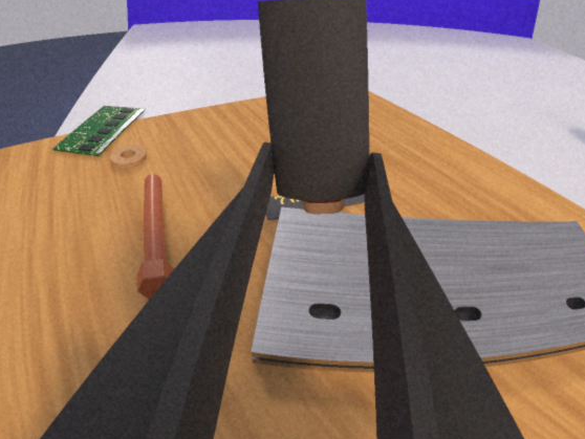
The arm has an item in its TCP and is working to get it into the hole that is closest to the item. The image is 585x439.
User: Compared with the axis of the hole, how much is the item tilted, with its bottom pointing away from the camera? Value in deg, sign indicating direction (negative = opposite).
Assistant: -5
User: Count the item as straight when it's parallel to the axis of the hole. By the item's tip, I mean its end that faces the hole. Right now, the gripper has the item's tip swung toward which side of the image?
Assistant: Right
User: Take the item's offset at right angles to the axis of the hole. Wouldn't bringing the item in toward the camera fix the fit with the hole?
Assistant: No
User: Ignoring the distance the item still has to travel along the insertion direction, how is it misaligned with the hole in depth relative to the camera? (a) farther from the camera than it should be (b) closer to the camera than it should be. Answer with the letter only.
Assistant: b
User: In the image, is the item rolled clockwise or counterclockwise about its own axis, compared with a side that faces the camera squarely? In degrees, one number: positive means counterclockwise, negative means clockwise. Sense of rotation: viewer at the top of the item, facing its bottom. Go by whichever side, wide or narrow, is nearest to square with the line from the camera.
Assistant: -4
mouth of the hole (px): [325, 311]
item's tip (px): [323, 207]
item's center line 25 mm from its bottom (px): [318, 126]
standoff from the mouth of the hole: 58.1 mm
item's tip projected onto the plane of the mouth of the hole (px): [311, 320]
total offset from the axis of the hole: 7.2 mm
